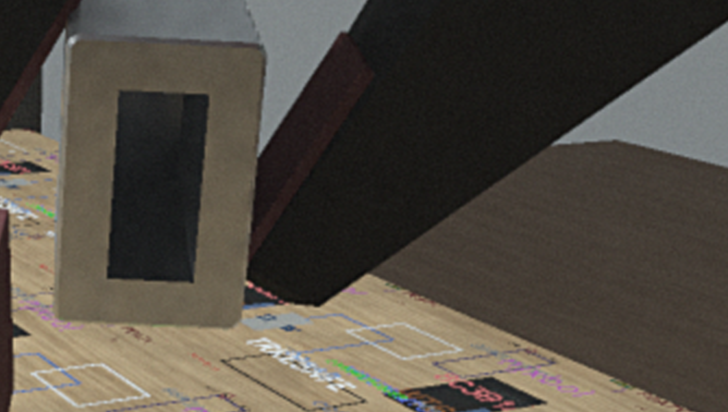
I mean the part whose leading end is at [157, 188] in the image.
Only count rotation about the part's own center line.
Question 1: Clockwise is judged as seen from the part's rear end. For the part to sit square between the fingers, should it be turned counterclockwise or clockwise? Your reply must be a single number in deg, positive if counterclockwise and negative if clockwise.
27
